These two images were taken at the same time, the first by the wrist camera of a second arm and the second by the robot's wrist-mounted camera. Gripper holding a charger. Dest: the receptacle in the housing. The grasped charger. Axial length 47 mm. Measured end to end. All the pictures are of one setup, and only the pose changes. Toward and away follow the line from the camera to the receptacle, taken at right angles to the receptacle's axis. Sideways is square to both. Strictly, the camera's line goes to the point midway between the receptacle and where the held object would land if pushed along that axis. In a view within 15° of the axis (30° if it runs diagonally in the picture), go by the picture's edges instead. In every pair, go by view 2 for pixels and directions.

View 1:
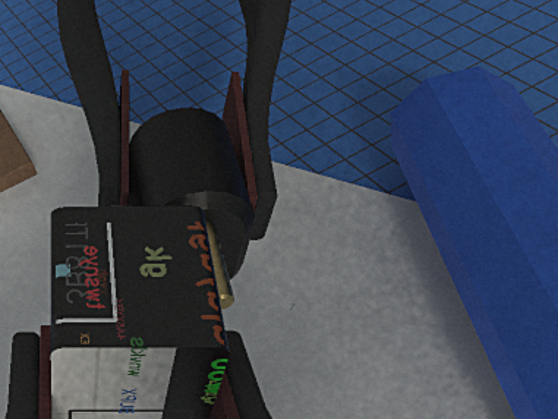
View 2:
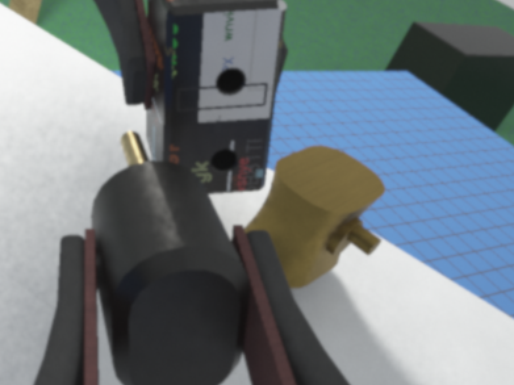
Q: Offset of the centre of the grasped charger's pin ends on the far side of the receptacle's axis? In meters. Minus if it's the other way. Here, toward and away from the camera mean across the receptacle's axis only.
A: 0.0047
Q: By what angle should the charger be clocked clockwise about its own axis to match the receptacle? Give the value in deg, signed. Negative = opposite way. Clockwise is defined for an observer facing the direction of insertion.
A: 0
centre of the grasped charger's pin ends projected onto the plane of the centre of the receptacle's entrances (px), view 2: (130, 175)
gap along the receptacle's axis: 0.0003 m

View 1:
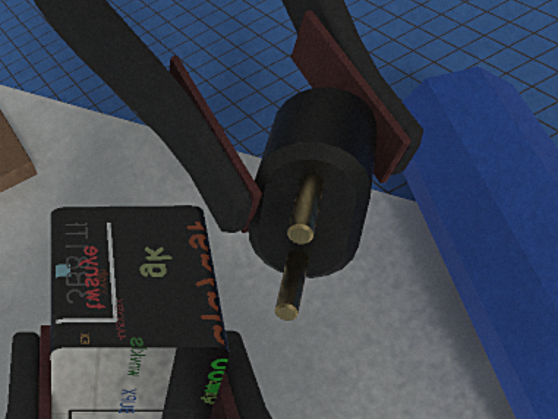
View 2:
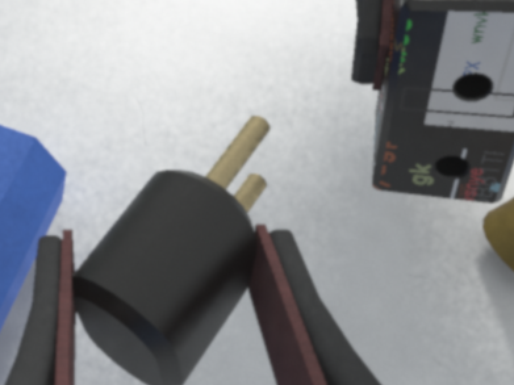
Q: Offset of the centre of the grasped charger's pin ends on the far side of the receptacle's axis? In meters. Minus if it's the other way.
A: 0.0023
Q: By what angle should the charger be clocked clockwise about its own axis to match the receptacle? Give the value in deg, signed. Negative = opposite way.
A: -5
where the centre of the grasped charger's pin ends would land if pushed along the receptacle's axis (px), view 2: (265, 128)
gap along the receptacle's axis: 0.0075 m

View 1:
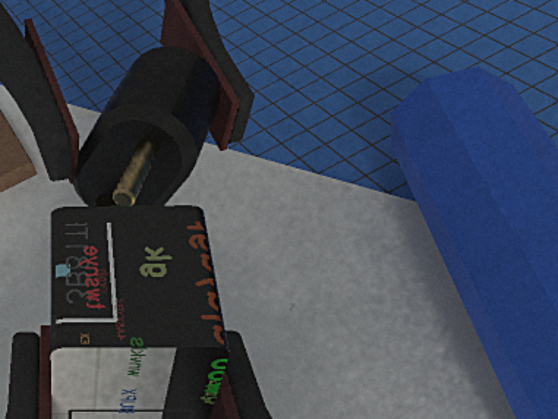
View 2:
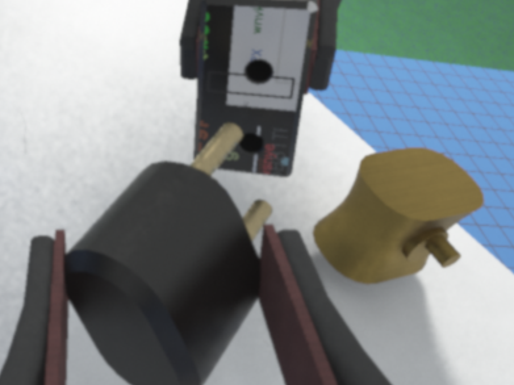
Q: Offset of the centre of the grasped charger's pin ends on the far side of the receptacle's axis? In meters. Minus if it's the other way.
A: 0.0029
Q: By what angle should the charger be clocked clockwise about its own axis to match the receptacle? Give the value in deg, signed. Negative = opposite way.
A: 24
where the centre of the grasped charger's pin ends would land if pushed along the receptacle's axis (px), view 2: (255, 120)
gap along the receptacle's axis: 0.0190 m
